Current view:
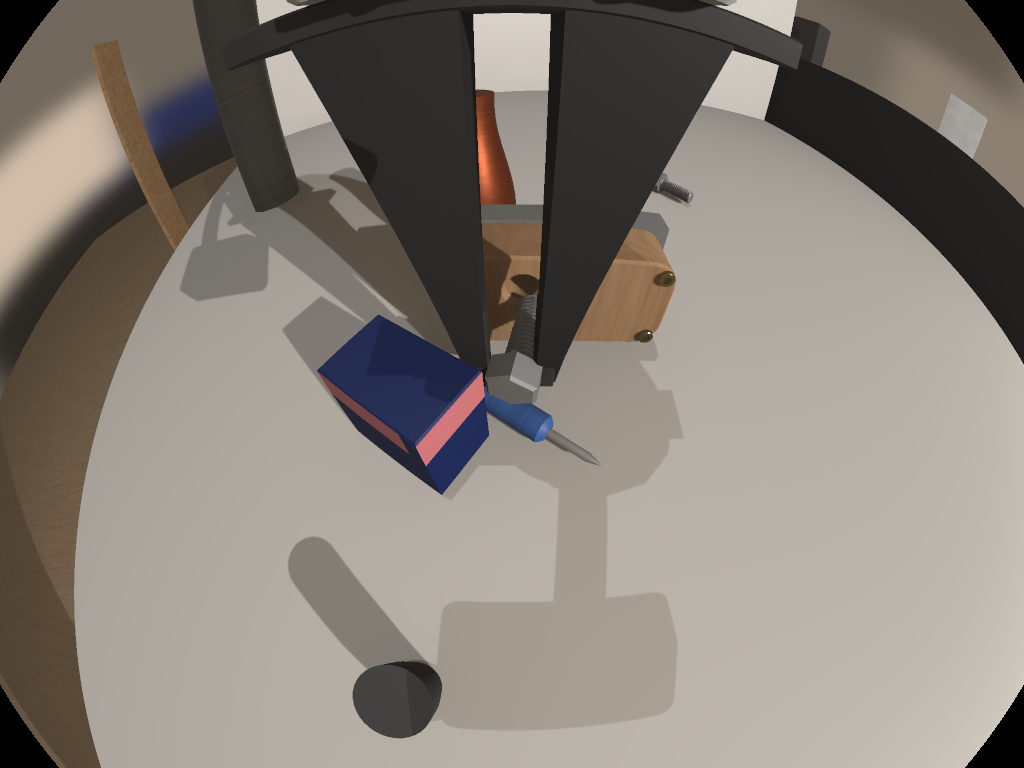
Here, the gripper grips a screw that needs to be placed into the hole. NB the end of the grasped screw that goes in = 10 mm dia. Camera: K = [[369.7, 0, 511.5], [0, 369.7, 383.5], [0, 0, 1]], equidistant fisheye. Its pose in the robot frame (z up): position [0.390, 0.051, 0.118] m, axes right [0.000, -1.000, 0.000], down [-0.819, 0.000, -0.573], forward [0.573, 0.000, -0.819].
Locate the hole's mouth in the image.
(521, 290)
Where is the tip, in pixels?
(534, 303)
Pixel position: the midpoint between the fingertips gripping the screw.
(512, 376)
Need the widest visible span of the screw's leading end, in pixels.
28
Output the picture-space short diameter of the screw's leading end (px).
18
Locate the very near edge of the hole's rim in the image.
(521, 278)
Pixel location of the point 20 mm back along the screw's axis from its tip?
(521, 351)
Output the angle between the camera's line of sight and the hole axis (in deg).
41
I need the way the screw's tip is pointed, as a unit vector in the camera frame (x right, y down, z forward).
[0.24, -0.86, 0.45]
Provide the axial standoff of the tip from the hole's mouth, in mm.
2.3
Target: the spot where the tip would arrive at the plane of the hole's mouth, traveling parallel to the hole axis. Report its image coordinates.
(534, 299)
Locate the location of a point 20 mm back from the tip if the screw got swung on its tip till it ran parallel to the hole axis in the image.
(537, 347)
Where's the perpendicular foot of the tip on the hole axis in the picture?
(521, 294)
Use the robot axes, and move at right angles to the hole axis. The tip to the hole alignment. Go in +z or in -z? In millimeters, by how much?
4.2 mm +z
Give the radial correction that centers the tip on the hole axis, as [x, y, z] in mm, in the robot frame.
[0.0, 4.5, 4.2]
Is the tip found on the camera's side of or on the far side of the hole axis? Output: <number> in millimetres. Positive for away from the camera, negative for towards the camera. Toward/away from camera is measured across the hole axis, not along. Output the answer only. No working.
4.5
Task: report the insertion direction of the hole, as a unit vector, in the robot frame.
[1.00, 0.00, 0.00]
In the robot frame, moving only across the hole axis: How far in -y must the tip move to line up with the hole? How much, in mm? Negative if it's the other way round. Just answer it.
-4.5
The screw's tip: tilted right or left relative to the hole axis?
right
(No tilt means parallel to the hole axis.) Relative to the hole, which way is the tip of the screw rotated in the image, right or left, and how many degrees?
Right, 14 degrees
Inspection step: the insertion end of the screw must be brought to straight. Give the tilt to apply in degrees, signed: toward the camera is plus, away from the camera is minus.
-7°
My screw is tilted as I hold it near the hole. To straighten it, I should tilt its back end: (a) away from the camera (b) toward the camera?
b
